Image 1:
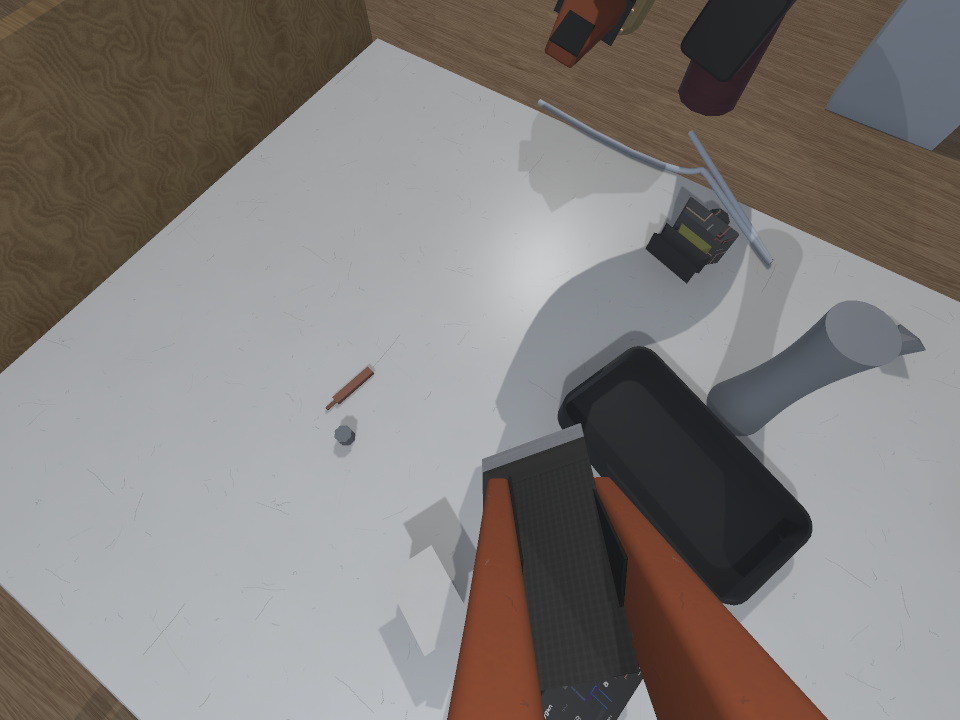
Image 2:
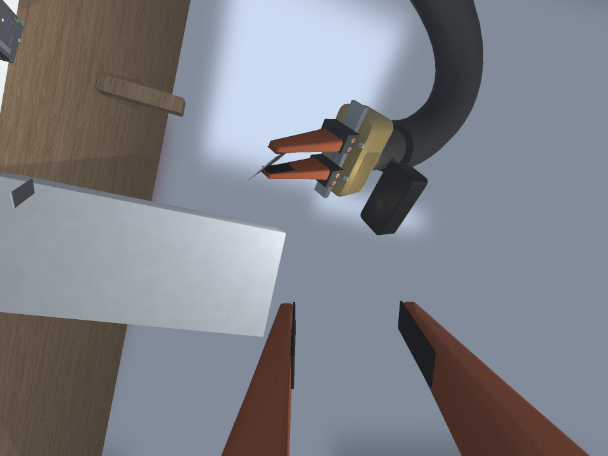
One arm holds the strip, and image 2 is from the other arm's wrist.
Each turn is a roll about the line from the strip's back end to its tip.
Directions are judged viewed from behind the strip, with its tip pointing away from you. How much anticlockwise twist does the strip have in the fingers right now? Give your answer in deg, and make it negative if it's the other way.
29
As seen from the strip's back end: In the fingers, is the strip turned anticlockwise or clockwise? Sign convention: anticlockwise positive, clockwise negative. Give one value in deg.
29
